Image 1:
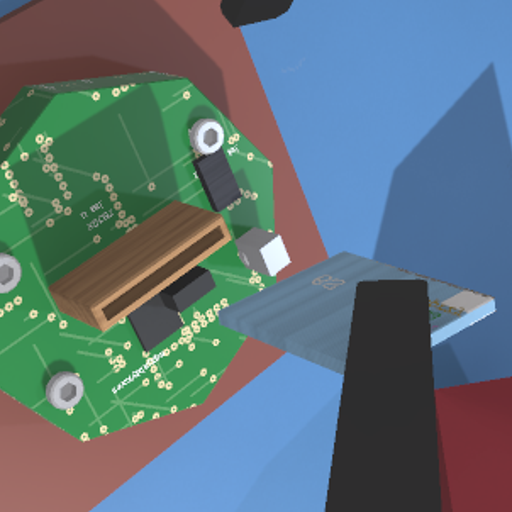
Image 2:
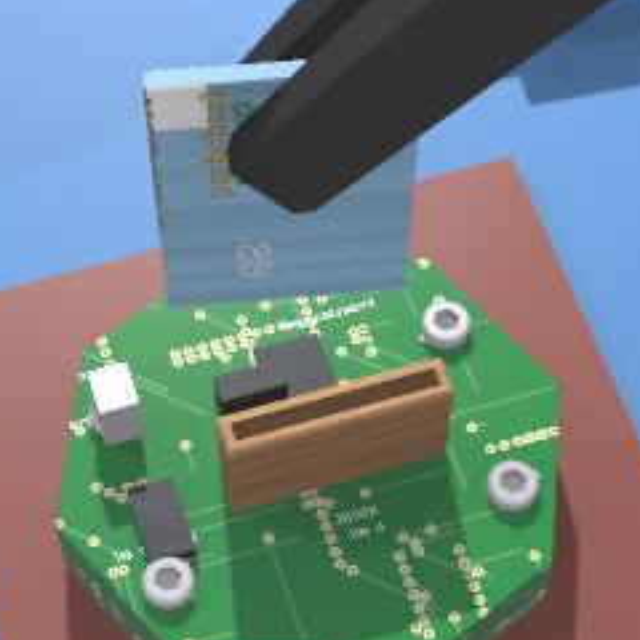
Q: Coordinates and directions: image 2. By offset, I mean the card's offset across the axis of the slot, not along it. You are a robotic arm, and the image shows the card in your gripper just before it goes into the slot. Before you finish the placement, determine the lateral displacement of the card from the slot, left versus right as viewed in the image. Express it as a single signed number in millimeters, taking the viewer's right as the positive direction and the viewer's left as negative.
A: -5 mm

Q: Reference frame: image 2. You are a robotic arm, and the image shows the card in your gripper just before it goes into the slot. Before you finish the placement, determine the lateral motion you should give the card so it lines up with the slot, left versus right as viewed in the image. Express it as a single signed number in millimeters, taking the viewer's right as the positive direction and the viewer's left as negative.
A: +5 mm

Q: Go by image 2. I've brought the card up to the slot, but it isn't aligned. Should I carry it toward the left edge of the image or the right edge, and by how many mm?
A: The right edge, 5 mm

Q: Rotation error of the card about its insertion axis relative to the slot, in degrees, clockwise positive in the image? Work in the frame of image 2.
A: +12.3

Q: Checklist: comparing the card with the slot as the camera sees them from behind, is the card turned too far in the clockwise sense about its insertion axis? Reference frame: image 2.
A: Yes

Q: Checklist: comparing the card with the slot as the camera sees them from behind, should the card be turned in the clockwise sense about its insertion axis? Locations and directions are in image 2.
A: No

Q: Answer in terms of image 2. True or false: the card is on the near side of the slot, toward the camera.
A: True
